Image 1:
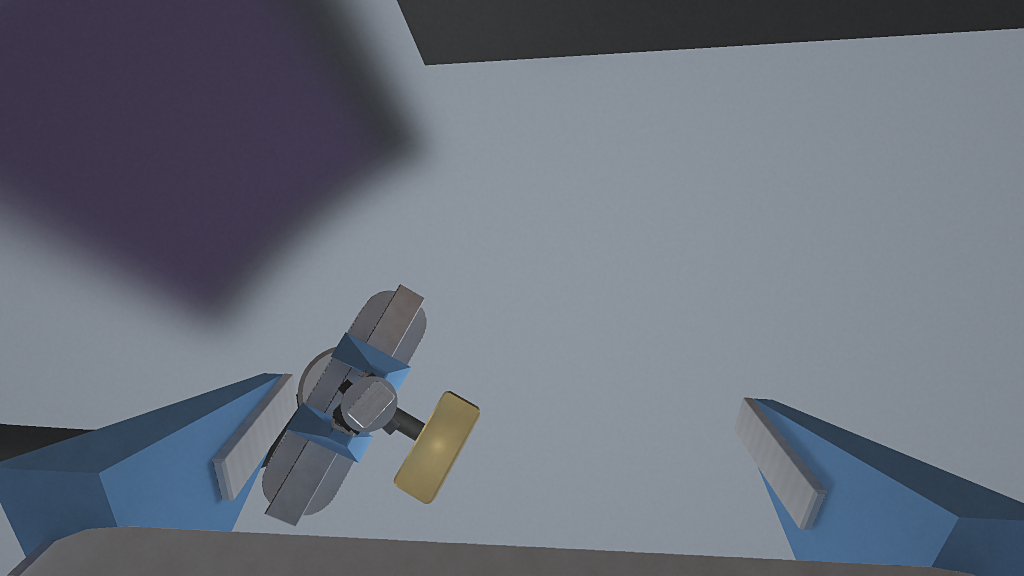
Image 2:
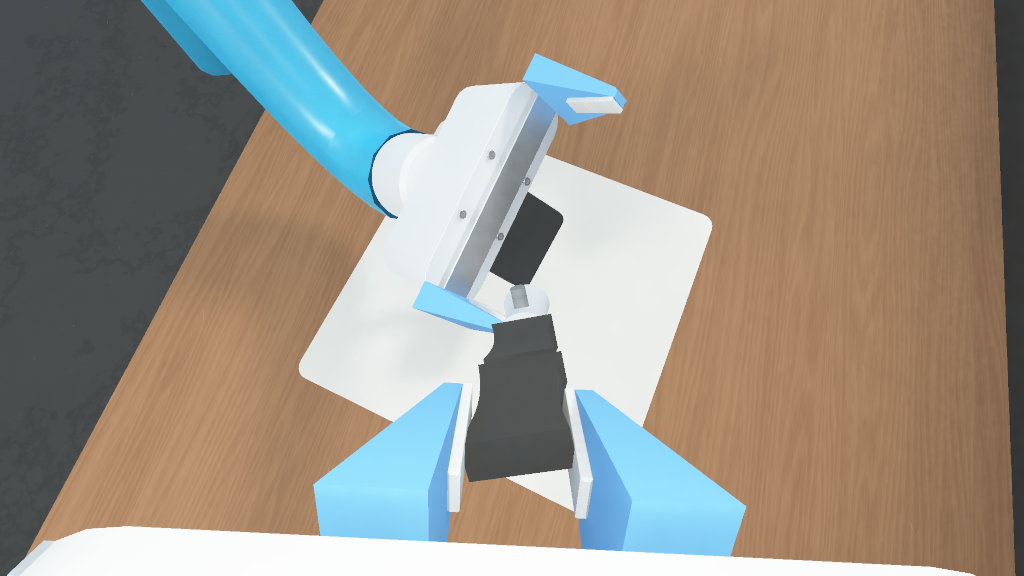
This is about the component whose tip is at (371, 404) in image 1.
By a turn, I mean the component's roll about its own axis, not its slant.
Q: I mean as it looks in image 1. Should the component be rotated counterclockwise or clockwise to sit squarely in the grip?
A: counterclockwise
